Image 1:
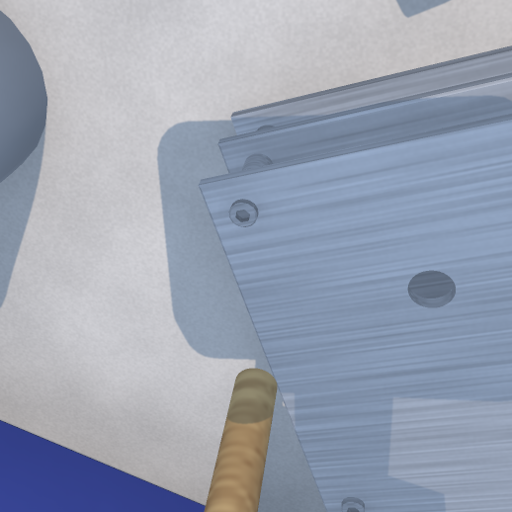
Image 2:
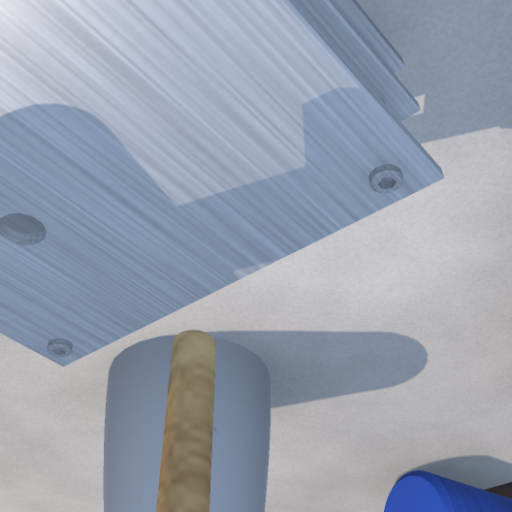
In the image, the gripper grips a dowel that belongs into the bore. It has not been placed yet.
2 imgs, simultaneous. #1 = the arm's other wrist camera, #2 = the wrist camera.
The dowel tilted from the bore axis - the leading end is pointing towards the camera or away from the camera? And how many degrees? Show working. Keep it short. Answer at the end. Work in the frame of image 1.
Leading end at [256, 382]
20 mm back along its center line: [233, 497]
If it were straight, that would be at [231, 500]
The difference has a component of 2.7 px towards the camera
At about 5.25 px/mm, that's 2.7 / 5.25 = 0.5 mm
Its back end leans asin(0.5 / 20) = 1° that way, so its leading end points away from the camera
Final answer: 1° away
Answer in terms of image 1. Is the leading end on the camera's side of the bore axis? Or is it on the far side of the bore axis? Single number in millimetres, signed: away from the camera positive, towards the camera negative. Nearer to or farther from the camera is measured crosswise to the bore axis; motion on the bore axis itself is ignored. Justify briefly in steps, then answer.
Image 1: leading end at [256, 382], bore at [431, 289]
Image 2: leading end at [194, 340], bore at [21, 229]
Let g be the gap along the axis, d the offset away from image 1's camera, and s the offset to the right in image 1
s ≈ -25.1 mm
In image 1 it looks 12.5 mm out along the axis: 0.62 g + 0.77 d + 0.15 s = 12.5
In image 2 it looks 9.7 mm out along the axis: 0.78 g - 0.43 d - 0.45 s = 9.7
Solving: g = 6.6 mm, d = 15.8 mm
Final answer: 15.8
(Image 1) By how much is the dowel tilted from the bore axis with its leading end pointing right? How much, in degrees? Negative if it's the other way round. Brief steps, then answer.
Leading end at [256, 382]
20 mm back along its center line: [233, 497]
If it were straight, that would be at [231, 500]
The difference has a component of 2.0 px right
At about 7.77 px/mm, that's 2.0 / 7.77 = 0.3 mm
Its back end leans asin(0.3 / 20) = 1° that way, so its leading end points left
Final answer: -1
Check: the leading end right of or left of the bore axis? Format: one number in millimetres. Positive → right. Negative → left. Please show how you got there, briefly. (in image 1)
Leading end at [256, 382], bore at [431, 289]
Gap along the axis ≈ 6.7 mm
Pushed straight in, it lands at [263, 351]
Its miss has a component of 163.9 px left
Scale that way ≈ 6.52 px/mm
Offset = 163.9 / 6.52 = 25.1 mm
Final answer: -25.1
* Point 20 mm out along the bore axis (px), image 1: [443, 393]
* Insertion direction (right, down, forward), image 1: [0.17, -0.42, 0.89]
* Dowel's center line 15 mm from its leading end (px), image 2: [187, 441]
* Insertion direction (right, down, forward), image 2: [0.02, -0.66, 0.75]
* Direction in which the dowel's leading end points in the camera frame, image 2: [0.05, -0.66, 0.75]
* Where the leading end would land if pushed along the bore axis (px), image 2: [196, 302]
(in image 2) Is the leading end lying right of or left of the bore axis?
Right
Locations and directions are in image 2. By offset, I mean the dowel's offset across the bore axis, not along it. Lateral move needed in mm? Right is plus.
-27.1 mm
